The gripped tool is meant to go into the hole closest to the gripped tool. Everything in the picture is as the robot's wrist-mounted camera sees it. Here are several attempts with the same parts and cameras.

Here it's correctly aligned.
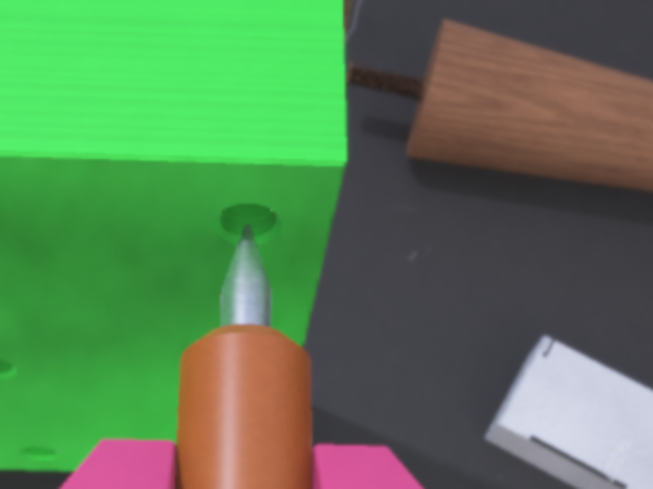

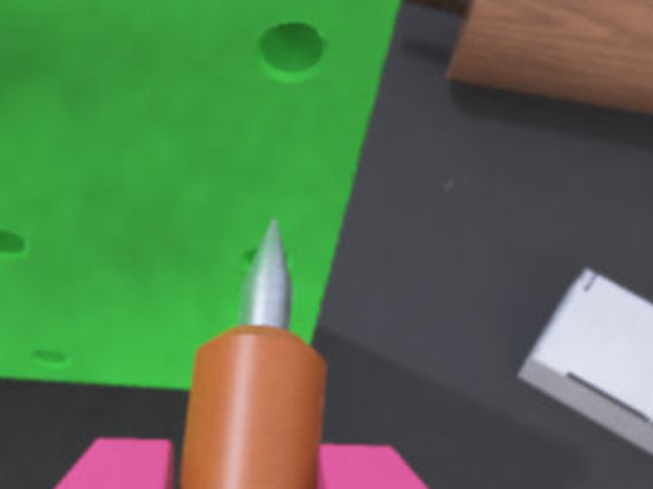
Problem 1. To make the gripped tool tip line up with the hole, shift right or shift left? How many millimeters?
1 mm right
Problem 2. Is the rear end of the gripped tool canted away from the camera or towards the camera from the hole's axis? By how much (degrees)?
1° away
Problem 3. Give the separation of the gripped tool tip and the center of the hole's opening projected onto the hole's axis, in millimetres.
10

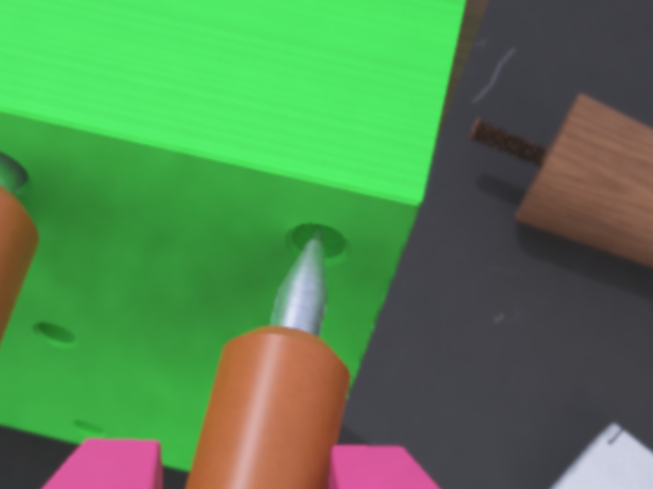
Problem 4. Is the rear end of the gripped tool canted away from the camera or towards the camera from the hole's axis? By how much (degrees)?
2° away
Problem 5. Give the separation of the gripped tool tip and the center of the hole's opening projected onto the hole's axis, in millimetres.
0

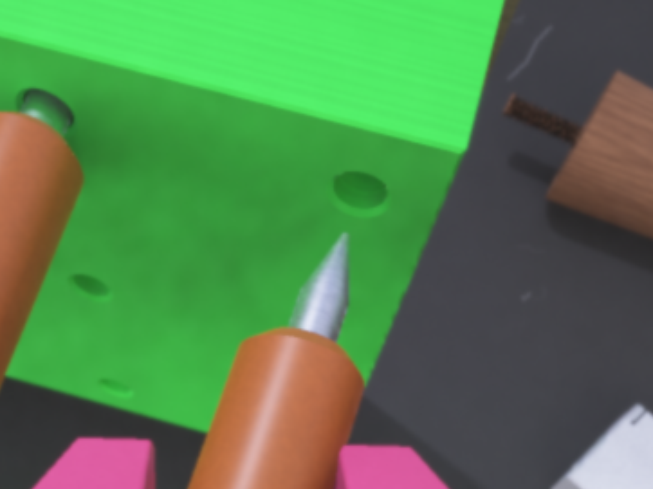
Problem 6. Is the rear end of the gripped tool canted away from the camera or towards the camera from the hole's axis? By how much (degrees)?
2° away
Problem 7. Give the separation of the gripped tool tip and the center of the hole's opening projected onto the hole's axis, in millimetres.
7
